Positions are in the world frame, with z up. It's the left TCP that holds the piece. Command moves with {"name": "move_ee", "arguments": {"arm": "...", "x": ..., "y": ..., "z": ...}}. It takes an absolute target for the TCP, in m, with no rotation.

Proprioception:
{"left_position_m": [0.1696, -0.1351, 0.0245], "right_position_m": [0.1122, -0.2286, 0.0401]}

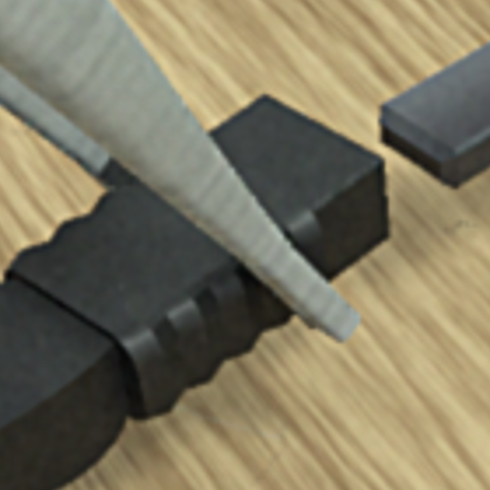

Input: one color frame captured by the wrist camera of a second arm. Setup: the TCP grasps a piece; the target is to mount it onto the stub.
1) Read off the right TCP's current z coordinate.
0.0401

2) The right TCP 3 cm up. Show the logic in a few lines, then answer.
Now at [0.1122, -0.2286, 0.0401]
Move by [0.0000, 0.0000, 0.0300]
x: 0.1122 + 0.0000 = 0.1122
y: -0.2286 + 0.0000 = -0.2286
z: 0.0401 + 0.0300 = 0.0701
Answer: {"name": "move_ee", "arguments": {"arm": "right", "x": 0.1122, "y": -0.2286, "z": 0.0701}}
